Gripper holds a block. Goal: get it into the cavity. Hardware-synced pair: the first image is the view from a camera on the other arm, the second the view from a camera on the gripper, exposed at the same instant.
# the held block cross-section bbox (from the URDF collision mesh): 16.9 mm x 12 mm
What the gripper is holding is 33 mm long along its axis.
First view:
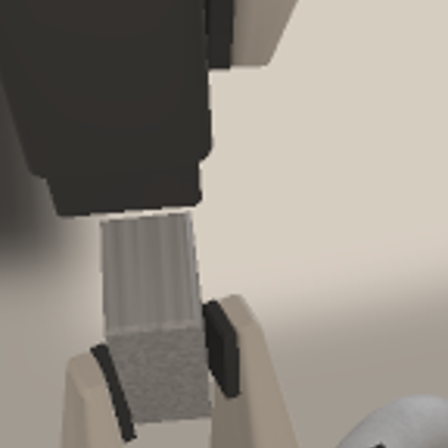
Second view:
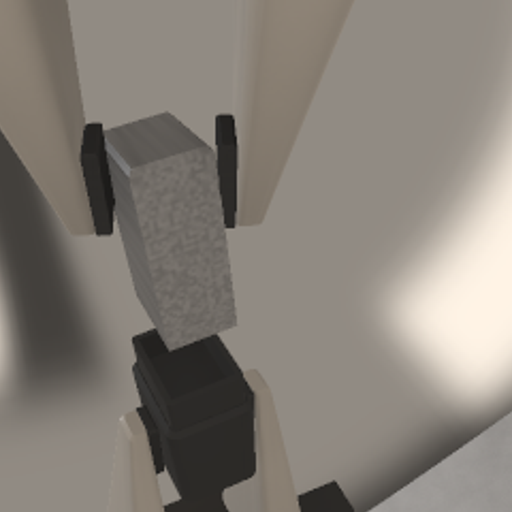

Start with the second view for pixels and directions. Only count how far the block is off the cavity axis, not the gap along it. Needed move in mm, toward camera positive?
-6.5 mm
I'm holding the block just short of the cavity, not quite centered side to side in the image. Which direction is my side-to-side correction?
Leftward.
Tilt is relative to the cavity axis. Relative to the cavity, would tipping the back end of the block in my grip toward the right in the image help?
Yes
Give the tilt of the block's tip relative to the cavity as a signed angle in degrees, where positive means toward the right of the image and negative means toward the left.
+1.6°
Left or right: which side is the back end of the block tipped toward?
Left
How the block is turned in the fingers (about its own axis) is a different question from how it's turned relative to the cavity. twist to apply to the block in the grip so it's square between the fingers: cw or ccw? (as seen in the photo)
cw
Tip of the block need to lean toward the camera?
No
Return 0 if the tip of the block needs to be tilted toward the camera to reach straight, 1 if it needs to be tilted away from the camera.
1
